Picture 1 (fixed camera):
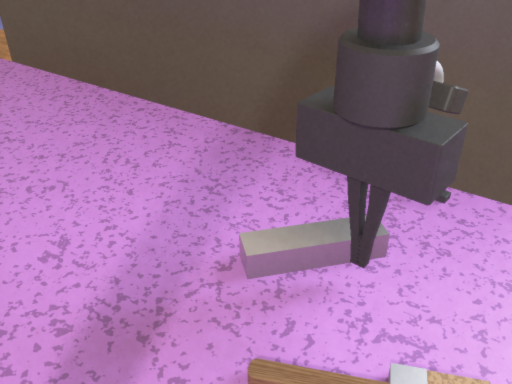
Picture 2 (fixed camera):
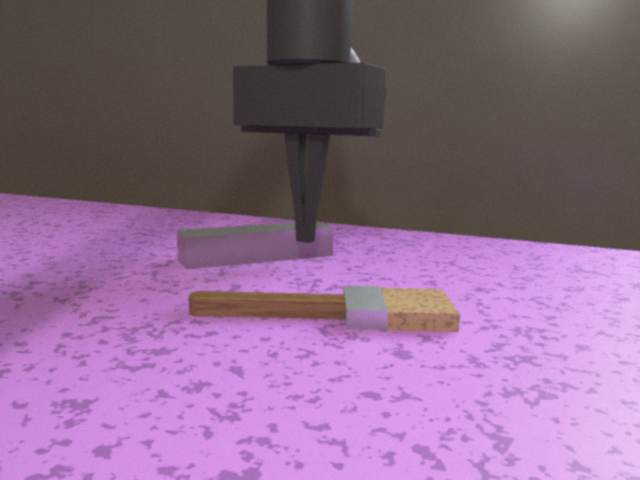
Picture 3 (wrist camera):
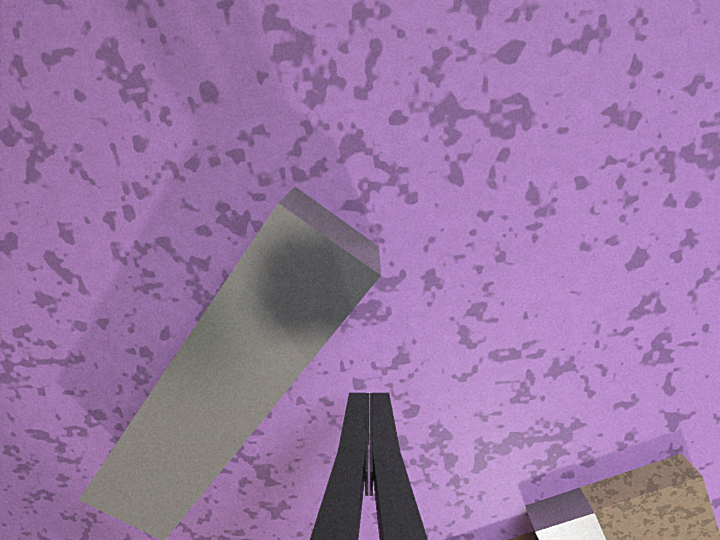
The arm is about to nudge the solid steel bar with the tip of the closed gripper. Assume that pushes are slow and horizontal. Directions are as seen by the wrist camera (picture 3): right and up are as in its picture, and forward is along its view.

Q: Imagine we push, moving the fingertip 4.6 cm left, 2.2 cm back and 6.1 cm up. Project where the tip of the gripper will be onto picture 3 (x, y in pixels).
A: (216, 225)

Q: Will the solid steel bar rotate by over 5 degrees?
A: Yes.

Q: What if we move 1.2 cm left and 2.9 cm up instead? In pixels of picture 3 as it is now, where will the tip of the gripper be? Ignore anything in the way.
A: (336, 321)

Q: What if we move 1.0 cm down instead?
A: (369, 432)

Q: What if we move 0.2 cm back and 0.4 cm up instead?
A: (369, 395)

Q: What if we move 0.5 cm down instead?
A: (369, 416)
